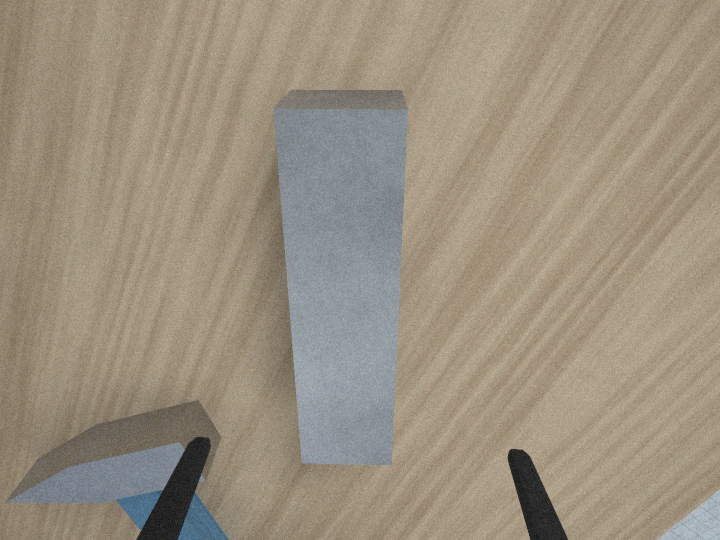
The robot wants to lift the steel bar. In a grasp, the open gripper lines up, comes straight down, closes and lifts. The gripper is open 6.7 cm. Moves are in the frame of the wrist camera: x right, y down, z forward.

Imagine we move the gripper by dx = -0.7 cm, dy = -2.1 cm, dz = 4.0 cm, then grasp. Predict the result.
The fingers miss it, and close on air.
